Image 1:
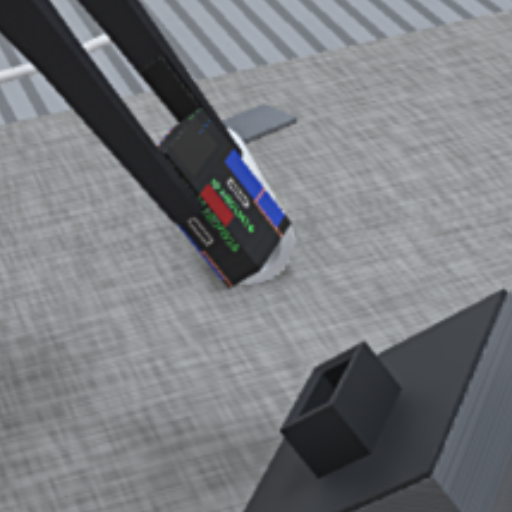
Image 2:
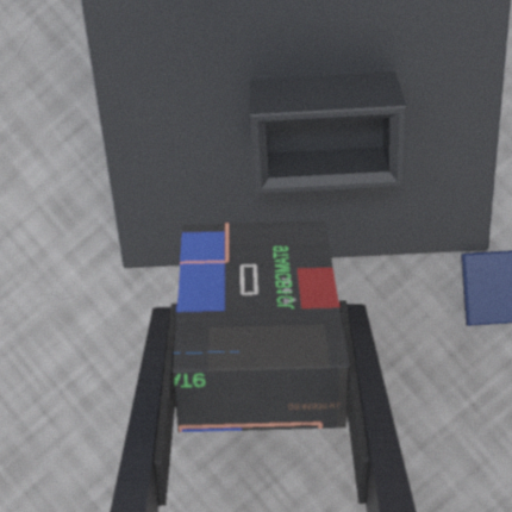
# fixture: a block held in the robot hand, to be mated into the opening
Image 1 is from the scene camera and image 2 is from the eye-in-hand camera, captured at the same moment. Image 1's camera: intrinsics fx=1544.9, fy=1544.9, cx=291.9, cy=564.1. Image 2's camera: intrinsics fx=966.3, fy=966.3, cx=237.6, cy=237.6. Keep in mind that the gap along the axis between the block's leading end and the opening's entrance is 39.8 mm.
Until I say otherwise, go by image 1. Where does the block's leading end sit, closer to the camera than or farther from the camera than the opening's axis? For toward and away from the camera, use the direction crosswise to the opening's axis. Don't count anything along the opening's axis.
farther
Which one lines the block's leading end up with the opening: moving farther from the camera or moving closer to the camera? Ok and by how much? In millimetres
15.0 mm closer
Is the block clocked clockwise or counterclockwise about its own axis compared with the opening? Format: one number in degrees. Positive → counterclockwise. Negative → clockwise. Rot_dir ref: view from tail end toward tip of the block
-2
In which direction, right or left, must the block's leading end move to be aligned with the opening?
left
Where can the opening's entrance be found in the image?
[322, 384]
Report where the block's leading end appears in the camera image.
[261, 255]
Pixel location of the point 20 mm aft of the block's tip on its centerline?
[220, 204]
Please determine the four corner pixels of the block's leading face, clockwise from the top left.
[260, 241], [292, 223], [261, 270], [229, 289]
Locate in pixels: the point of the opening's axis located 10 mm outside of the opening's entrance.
[302, 360]
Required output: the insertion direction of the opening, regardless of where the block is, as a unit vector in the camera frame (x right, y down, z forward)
[0.60, 0.71, 0.36]
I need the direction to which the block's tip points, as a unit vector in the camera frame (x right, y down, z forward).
[0.61, 0.70, 0.38]
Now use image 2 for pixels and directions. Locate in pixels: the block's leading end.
[254, 250]
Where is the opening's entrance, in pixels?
[328, 152]
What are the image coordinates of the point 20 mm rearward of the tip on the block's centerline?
[257, 310]
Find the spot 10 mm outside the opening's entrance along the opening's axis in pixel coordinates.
[332, 172]
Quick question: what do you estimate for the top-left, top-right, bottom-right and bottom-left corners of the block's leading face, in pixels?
[182, 223], [325, 219], [323, 276], [186, 280]
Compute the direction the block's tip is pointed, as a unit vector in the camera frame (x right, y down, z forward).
[-0.01, -0.54, 0.84]
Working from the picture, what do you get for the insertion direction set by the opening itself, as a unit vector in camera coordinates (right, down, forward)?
[0.01, -0.54, 0.84]
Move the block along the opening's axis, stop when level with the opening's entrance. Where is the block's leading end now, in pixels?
[253, 157]
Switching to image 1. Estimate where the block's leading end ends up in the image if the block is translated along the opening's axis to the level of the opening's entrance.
[337, 354]
